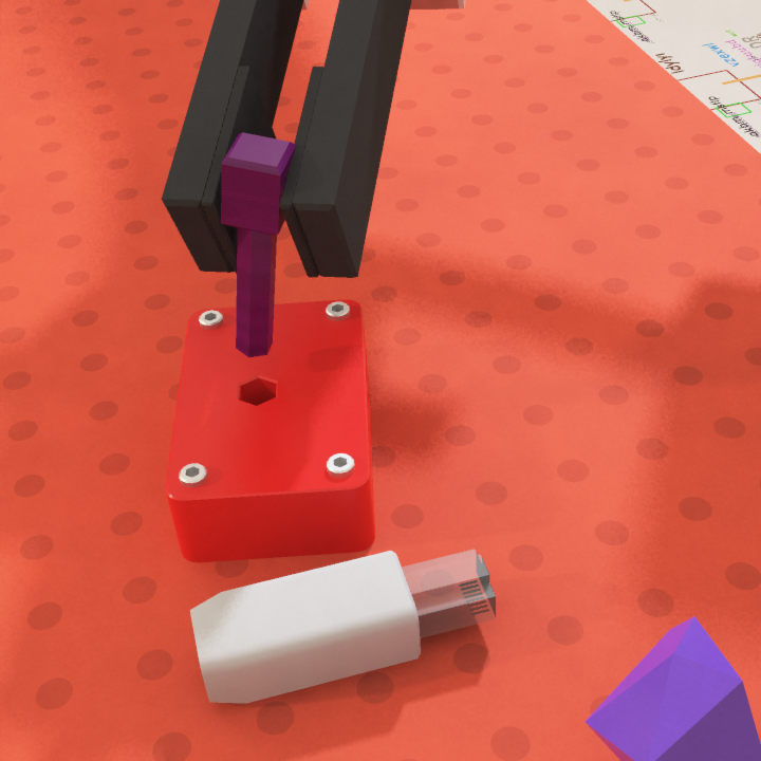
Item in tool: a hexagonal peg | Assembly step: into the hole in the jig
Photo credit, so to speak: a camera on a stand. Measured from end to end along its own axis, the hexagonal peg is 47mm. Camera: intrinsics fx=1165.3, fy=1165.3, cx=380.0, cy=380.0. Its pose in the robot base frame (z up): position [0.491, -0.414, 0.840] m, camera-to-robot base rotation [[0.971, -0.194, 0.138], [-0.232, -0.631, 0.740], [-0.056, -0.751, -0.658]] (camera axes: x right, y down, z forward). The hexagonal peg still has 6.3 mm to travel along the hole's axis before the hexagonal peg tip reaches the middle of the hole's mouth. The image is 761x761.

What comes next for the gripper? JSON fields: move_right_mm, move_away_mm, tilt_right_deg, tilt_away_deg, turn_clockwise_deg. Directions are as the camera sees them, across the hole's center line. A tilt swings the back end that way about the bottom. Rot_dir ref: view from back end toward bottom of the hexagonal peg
{"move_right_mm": -0.9, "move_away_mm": -6.9, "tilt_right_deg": -8, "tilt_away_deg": 3, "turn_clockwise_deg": -14}
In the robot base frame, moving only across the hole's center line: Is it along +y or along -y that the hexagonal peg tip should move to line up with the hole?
-y
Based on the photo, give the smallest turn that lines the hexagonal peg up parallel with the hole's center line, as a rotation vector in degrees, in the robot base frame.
[-3, -8, 0]
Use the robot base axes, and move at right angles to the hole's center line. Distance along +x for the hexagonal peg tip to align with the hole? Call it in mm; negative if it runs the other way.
-1
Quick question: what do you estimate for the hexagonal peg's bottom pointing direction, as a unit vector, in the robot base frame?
[-0.14, 0.06, -0.99]
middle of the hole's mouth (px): (257, 390)
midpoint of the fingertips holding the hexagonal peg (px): (261, 242)
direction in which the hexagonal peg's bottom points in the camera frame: [-0.09, 0.73, 0.68]
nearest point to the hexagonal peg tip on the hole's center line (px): (253, 367)
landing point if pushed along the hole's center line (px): (258, 368)
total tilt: 9 degrees
